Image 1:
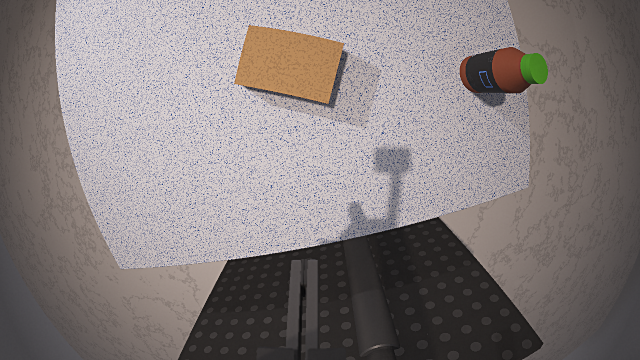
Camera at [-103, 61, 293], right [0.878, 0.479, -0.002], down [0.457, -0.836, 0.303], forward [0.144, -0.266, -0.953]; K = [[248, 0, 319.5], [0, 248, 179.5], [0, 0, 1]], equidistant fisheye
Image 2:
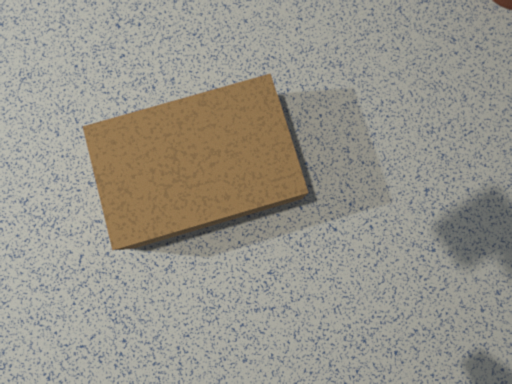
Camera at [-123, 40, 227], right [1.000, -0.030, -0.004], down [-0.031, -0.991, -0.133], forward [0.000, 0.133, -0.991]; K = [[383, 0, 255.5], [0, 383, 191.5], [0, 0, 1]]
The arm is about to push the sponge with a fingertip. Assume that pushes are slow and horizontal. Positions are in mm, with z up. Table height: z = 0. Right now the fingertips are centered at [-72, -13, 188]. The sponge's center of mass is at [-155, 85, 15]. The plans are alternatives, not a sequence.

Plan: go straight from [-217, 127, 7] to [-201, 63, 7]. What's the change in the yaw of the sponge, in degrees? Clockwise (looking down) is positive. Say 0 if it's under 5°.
-41

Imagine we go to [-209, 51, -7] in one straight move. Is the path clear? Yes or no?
No

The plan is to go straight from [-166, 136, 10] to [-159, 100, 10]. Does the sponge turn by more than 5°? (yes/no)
no
